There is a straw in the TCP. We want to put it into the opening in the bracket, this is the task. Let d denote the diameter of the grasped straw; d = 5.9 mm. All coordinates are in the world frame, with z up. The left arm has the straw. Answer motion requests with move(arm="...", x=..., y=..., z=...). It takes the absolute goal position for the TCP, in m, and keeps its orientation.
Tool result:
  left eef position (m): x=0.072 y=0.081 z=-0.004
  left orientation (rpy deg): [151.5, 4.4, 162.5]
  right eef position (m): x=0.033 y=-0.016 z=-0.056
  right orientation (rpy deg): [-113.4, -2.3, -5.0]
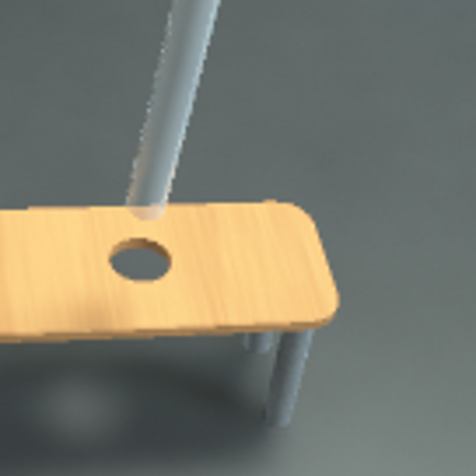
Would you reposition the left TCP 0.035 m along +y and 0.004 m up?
move(arm="left", x=0.072, y=0.116, z=0.000)
